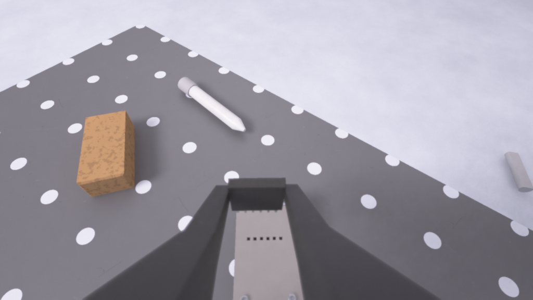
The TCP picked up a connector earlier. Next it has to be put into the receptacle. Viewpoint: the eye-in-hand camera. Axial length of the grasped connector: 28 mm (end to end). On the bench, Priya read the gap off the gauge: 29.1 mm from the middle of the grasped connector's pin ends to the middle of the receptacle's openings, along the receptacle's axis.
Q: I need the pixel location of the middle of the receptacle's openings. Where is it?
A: (264, 238)

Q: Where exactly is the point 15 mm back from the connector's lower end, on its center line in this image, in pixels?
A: (257, 197)

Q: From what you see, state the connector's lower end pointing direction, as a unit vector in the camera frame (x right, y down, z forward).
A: [-0.03, 0.58, 0.81]

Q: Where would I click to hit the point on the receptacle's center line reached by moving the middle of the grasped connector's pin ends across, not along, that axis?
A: (266, 217)

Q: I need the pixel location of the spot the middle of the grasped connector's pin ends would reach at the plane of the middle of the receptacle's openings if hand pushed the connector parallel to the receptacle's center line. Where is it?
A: (257, 233)

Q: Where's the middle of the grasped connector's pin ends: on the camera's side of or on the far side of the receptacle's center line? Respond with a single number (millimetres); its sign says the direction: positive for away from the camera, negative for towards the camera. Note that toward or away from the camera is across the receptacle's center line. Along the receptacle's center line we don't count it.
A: 2.9

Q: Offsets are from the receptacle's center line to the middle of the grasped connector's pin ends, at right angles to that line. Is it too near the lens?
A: No
